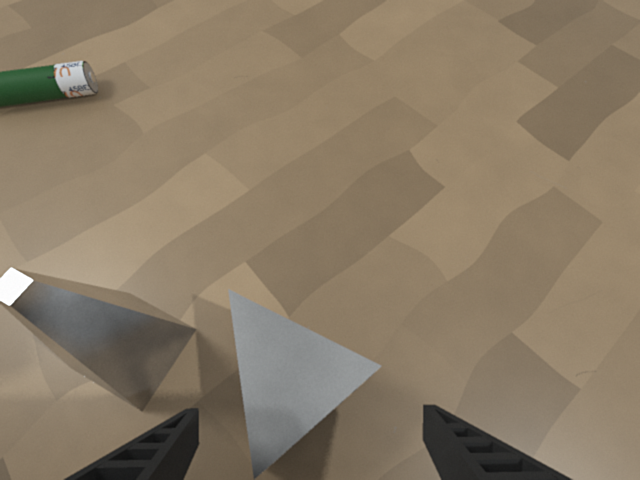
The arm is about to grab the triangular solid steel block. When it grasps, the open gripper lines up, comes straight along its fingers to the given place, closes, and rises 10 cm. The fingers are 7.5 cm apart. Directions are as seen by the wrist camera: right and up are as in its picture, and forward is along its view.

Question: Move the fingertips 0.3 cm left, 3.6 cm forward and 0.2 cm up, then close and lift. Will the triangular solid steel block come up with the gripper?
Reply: Yes

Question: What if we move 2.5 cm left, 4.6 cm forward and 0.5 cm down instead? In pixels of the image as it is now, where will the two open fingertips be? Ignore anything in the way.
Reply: (177, 386) and (341, 383)

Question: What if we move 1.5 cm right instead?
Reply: (244, 426) and (467, 422)

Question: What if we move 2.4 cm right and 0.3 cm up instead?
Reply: (272, 416) and (494, 412)
